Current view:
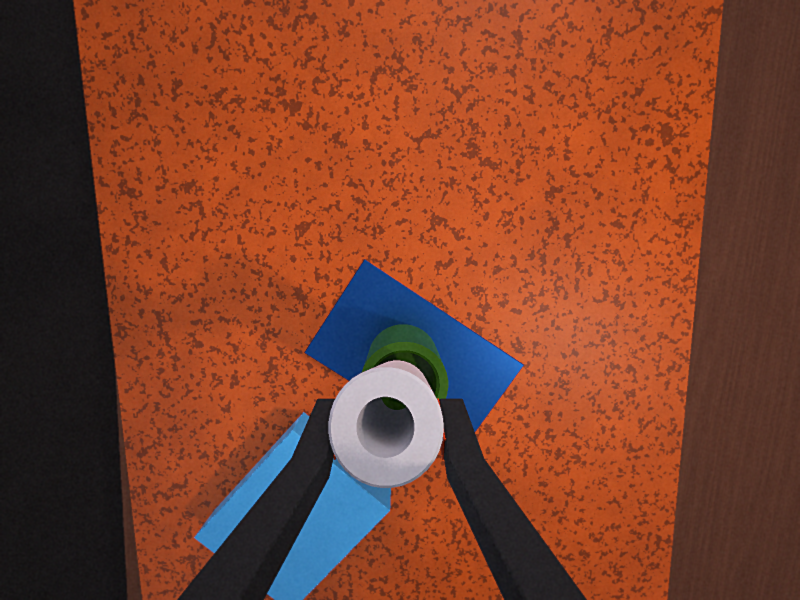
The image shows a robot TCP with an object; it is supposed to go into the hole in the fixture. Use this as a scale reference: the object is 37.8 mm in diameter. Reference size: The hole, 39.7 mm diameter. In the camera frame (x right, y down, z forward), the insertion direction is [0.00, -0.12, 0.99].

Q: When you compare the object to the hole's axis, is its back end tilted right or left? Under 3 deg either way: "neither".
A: neither
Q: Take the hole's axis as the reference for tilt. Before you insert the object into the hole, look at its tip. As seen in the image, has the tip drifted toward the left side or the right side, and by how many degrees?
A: The right side, 2 degrees
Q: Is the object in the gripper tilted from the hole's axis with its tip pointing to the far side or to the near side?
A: far side
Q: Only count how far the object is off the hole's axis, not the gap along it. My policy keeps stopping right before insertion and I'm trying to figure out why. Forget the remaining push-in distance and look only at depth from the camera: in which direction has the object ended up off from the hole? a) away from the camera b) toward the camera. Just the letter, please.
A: a
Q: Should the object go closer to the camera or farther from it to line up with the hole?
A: Closer
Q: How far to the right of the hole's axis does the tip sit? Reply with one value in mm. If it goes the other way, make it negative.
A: -4
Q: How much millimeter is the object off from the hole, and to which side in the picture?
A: 4 mm to the left
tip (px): (396, 393)
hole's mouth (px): (404, 385)
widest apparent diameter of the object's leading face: 67 px
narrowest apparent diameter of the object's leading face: 64 px
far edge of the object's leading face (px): (396, 427)
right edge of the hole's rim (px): (436, 384)
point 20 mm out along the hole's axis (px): (404, 398)
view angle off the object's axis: 7 deg
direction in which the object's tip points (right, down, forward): [0.03, 0.16, 0.99]
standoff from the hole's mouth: 7 mm
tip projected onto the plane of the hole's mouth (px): (396, 388)
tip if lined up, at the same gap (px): (404, 389)
